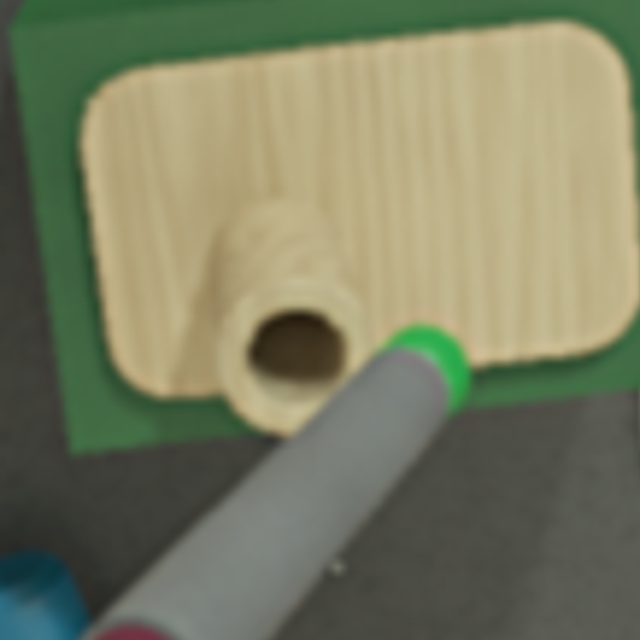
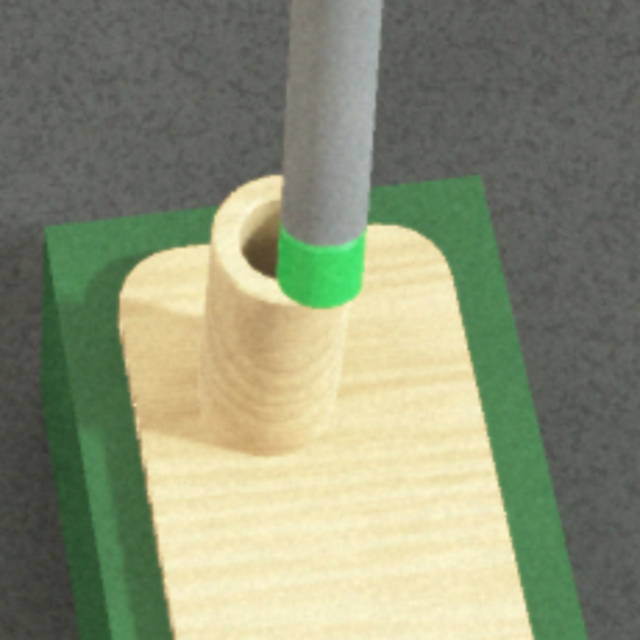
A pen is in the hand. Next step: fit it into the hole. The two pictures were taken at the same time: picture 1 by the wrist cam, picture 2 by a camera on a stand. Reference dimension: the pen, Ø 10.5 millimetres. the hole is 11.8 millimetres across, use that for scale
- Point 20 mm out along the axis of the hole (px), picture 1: (309, 415)
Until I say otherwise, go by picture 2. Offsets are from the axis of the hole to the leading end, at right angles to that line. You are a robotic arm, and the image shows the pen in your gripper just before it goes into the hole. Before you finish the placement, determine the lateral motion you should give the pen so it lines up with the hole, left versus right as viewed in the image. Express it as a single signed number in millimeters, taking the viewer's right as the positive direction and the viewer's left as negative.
-5.0 mm
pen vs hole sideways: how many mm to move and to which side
5.0 mm, left
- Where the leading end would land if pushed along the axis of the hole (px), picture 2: (313, 331)
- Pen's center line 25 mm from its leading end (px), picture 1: (362, 438)
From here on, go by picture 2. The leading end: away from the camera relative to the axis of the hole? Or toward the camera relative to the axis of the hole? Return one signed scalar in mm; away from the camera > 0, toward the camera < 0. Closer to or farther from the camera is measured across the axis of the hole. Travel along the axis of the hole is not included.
-12.8
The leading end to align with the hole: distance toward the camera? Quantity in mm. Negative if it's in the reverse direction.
-12.8
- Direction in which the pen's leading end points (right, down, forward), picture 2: [-0.01, 0.81, 0.58]
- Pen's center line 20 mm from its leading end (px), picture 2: (327, 157)
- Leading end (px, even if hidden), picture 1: (426, 367)
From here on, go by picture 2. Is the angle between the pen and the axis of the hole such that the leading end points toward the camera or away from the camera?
Toward
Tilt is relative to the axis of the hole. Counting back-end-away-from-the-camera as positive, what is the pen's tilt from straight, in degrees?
21.5 degrees
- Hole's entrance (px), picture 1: (296, 358)
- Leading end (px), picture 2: (319, 286)
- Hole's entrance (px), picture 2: (285, 237)
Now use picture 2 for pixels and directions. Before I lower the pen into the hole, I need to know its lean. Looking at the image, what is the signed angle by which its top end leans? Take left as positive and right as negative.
3.3°
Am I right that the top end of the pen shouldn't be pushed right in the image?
No
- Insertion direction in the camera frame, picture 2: [-0.01, 0.54, 0.84]
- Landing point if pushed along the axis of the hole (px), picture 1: (413, 336)
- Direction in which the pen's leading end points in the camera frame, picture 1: [0.44, -0.27, 0.85]
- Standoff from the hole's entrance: 11.6 mm
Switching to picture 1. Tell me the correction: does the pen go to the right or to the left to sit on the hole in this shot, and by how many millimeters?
To the left, 13.7 millimeters
